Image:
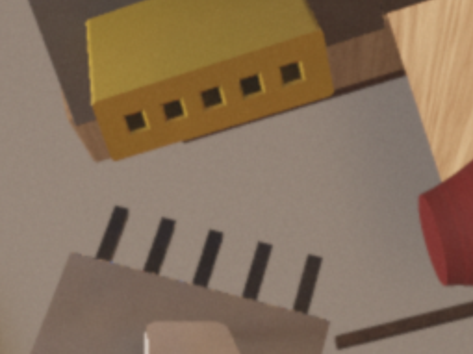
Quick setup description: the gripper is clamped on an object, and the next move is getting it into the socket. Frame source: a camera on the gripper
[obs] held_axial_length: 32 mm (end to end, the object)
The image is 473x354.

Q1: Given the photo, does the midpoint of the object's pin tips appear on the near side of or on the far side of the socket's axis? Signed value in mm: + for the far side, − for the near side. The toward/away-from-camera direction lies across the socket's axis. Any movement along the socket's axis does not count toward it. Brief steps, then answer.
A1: Leading end at (216, 234), socket at (212, 98)
Gap along the axis ≈ 49.8 mm
Pushed straight in, it lands at (184, 91)
Its miss has a component of 14.9 px to the near side
Scale that way ≈ 4.46 px/mm
Offset = 14.9 / 4.46 = 3.3 mm
Final answer: -3.3
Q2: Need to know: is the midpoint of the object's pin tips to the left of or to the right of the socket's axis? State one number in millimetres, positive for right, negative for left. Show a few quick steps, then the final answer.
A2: Leading end at (216, 234), socket at (212, 98)
Gap along the axis ≈ 49.8 mm
Pushed straight in, it lands at (184, 91)
Its miss has a component of 25.5 px left
Scale that way ≈ 5.08 px/mm
Offset = 25.5 / 5.08 = 5.0 mm
Final answer: -5.0
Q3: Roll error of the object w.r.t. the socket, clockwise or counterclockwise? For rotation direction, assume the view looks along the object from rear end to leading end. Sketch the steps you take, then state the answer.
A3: Across its leading end, its midline runs from (115, 209) to (321, 261)
Matched to the socket, that would run from (120, 229) to (321, 240)
So it's rolled about 20° clockwise
Final answer: clockwise
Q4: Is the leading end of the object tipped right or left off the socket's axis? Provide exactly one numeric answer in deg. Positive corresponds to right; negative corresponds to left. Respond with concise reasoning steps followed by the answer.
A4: Leading end at (216, 234)
10 mm back along its center line: (199, 285)
If it were straight, that would be at (224, 271)
The difference has a component of 28.0 px left
At about 6.48 px/mm, that's 28.0 / 6.48 = 4.3 mm
Its rear end leans asin(4.3 / 10) = 25° that way, so its leading end points right
Final answer: 25
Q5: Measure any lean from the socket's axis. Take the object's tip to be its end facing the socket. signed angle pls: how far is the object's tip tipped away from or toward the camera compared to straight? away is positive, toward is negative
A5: -17°
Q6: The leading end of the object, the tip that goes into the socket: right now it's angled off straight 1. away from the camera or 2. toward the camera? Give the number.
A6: 2
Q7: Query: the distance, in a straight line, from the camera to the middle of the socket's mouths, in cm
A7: 20.9 cm
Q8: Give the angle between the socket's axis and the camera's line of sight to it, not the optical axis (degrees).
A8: 29
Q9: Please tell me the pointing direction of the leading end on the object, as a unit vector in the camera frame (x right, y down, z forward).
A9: [0.33, -0.85, 0.40]
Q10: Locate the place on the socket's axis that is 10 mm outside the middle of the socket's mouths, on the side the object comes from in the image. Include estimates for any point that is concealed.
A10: (218, 123)
